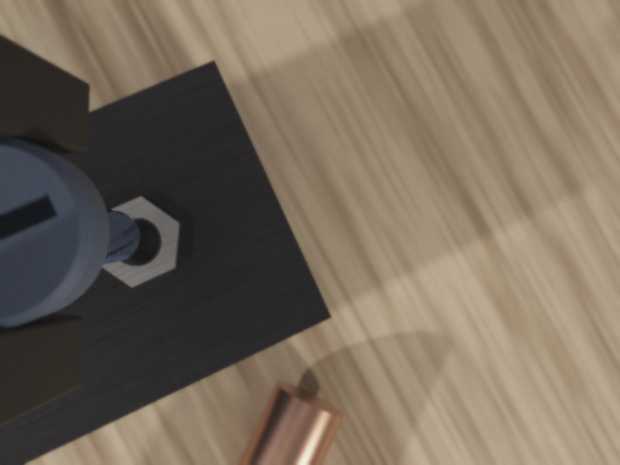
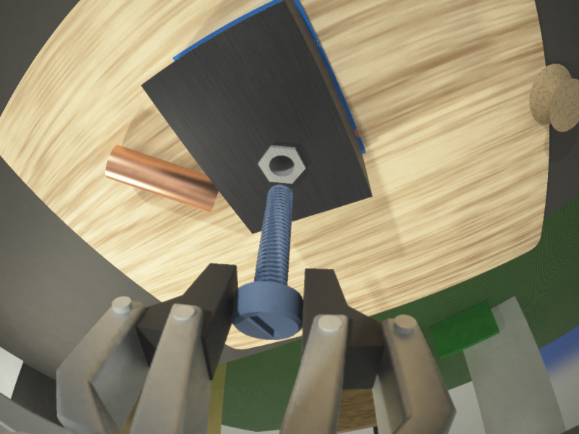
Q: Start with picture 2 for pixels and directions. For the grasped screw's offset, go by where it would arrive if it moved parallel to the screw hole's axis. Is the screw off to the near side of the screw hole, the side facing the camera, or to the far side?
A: near

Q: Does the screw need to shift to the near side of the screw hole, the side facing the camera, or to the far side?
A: far

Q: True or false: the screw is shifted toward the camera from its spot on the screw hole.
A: True

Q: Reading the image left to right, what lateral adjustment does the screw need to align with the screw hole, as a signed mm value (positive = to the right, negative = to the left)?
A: -1.1 mm
